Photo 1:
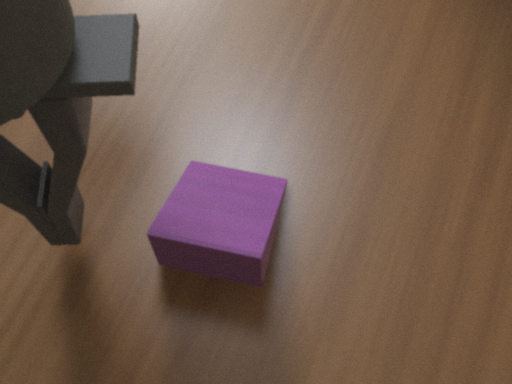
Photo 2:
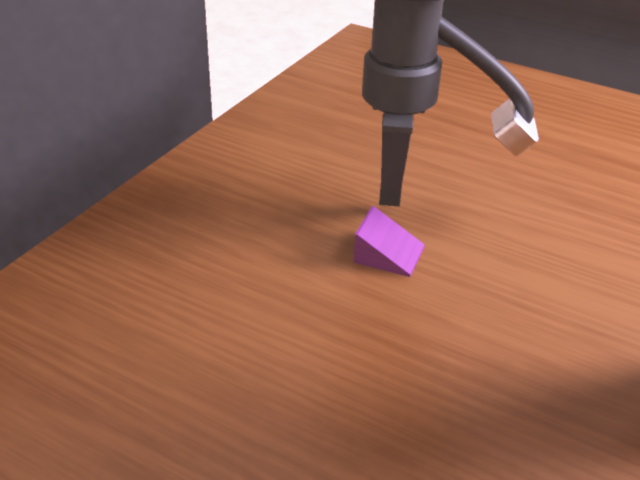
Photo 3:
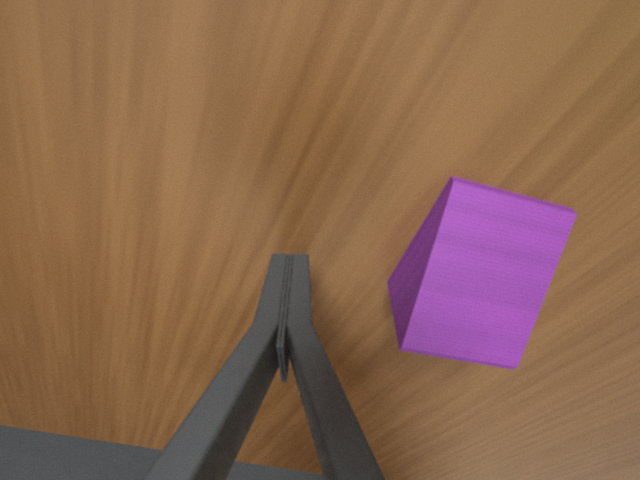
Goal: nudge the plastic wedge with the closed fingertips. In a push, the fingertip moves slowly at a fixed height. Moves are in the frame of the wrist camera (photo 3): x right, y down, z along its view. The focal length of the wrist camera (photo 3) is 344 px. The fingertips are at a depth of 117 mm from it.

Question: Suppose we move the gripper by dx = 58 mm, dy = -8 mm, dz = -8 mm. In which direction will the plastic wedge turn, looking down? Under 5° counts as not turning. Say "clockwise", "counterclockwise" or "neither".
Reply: clockwise

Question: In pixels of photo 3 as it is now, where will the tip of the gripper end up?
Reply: [472, 250]

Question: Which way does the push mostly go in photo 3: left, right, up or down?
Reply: right

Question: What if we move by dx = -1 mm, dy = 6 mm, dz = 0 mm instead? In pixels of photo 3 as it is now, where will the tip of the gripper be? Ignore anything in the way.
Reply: [287, 291]

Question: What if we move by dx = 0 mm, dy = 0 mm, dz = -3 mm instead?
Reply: [290, 274]

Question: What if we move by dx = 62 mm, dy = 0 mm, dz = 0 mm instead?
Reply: [473, 273]

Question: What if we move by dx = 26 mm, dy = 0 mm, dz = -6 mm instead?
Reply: [369, 275]

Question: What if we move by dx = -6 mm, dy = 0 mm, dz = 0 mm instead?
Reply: [272, 273]

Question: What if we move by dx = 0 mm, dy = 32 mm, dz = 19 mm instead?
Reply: [295, 350]

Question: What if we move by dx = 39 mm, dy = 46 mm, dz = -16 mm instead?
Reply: [418, 436]
